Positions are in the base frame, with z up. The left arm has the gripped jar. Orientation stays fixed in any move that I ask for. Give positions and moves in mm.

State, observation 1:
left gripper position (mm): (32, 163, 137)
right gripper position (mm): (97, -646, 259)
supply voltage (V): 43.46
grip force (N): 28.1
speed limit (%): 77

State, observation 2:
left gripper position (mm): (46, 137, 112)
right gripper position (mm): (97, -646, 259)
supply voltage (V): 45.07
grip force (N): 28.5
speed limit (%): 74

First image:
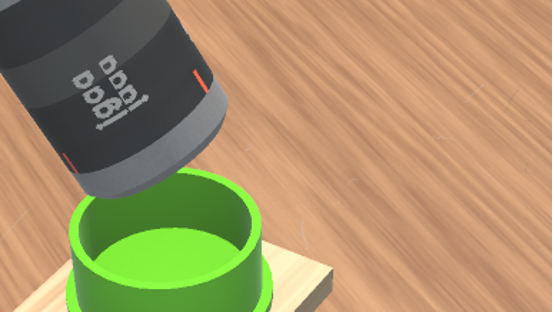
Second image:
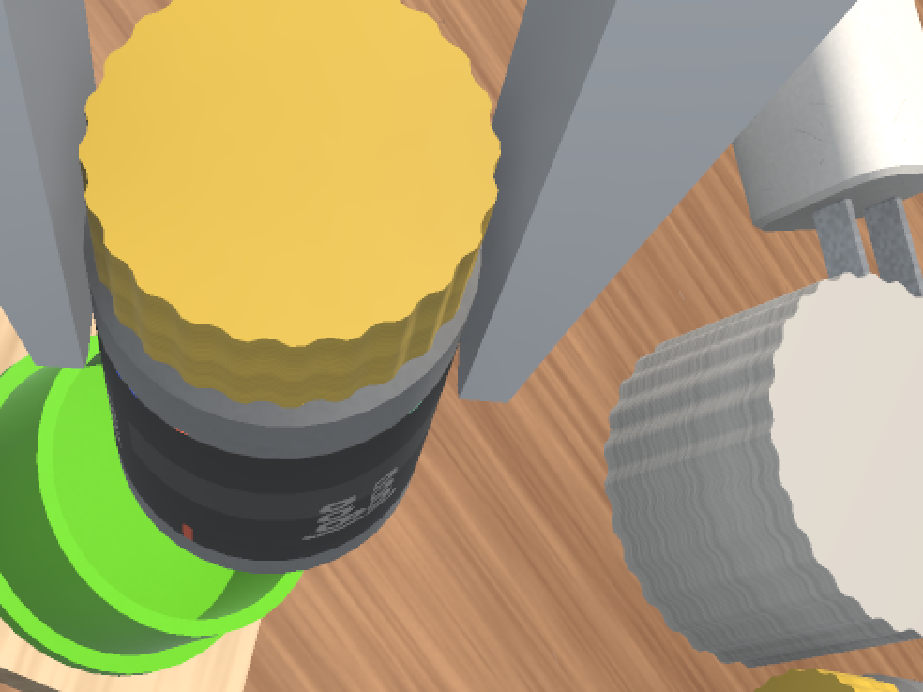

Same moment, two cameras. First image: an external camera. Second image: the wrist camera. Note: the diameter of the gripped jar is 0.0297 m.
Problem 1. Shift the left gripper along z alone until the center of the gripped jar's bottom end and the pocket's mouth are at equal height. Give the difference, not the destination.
(0, 0, -16)
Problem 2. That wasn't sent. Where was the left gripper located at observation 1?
(32, 163, 137)
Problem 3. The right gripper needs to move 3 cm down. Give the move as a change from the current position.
(0, 0, -30)
